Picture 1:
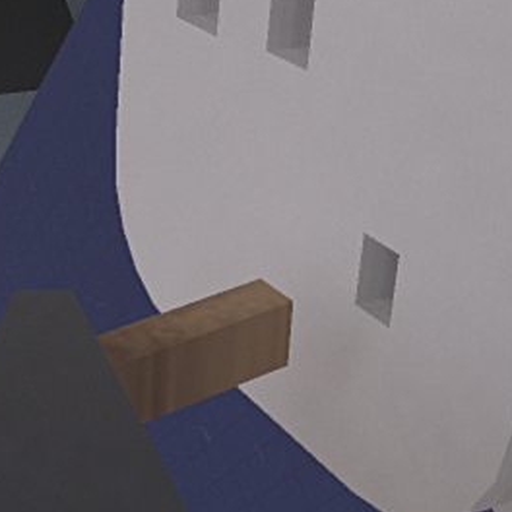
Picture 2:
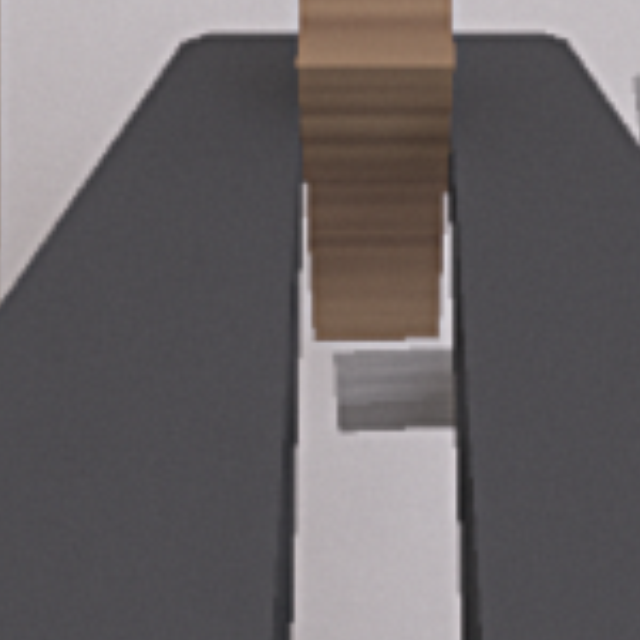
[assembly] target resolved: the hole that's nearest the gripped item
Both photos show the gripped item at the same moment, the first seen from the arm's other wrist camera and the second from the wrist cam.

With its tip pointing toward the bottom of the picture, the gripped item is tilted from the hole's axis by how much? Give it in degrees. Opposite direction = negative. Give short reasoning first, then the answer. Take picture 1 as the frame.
Tip at [274, 321]
10 mm back along its center line: [187, 354]
If it were straight, that would be at [181, 340]
The difference has a component of 14.5 px toward the bottom of the picture
At about 11.25 px/mm, that's 14.5 / 11.25 = 1.3 mm
Its back end leans asin(1.3 / 10) = 7° that way, so its tip points toward the top of the picture
=> -7
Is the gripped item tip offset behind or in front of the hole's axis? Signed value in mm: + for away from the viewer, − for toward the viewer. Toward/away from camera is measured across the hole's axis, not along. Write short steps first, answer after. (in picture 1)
Picture 1: tip at [274, 321], hole at [376, 280]
Picture 2: tip at [376, 301], hole at [400, 389]
Let g be the gap along the axis, d the offset away from picture 1's camera, and s the offset downward in picture 1
s ≈ 2.0 mm
In picture 1 it looks 10.0 mm out along the axis: 0.81 g + 0.59 d - 0.01 s = 10.0
In picture 2 it looks -2.3 mm across the axis (right is positive): -0.72 d - 0.69 s = -2.3
Solving: g = 11.4 mm, d = 1.3 mm
=> 1.3
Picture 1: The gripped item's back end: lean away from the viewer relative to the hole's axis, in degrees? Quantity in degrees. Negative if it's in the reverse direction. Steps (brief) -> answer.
If it were straight, the gripped item would be seen about 58° from end-on
It's seen about 56° from end-on
Its back end leans 58 - 56 = 2° toward the viewer, so its tip points away from the viewer
=> -2
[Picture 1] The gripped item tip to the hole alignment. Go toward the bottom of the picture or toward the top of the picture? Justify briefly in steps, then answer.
Tip at [274, 321], hole at [376, 280]
Gap along the axis ≈ 11.5 mm
Pushed straight in, it lands at [373, 301]
Its miss has a component of 20.5 px toward the bottom of the picture
Scale that way ≈ 10.49 px/mm
Offset = 20.5 / 10.49 = 2.0 mm
=> up
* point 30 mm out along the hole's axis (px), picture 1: [98, 334]
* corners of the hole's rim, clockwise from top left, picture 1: [364, 232], [399, 254], [389, 328], [354, 304]
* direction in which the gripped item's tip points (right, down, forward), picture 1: [0.86, -0.23, 0.45]
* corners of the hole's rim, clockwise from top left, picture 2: [333, 351], [460, 346], [468, 427], [338, 432]
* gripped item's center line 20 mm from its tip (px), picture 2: [376, 159]
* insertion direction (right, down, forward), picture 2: [-0.15, 0.56, 0.81]
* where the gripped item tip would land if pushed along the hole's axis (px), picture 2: [361, 390]
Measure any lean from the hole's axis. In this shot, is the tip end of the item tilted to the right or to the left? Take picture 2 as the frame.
It's tilted to the right.
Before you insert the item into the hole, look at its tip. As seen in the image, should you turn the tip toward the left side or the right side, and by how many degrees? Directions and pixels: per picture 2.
The left side, 3 degrees
